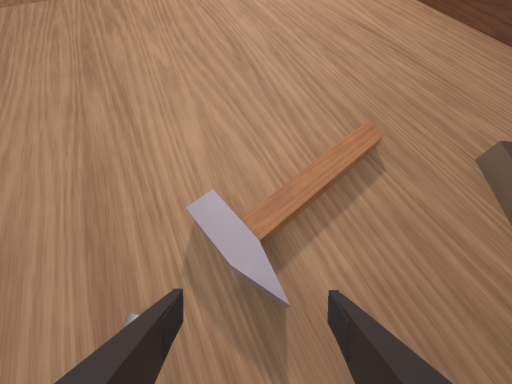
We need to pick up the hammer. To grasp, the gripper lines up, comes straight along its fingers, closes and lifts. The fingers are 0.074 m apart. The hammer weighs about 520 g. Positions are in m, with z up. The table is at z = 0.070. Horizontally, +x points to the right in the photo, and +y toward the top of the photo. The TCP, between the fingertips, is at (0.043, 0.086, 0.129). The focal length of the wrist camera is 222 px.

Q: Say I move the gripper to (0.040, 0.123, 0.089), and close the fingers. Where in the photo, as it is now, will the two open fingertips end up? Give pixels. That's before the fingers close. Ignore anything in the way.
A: (203, 254) and (301, 255)

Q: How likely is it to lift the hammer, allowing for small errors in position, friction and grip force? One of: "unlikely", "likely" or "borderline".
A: likely
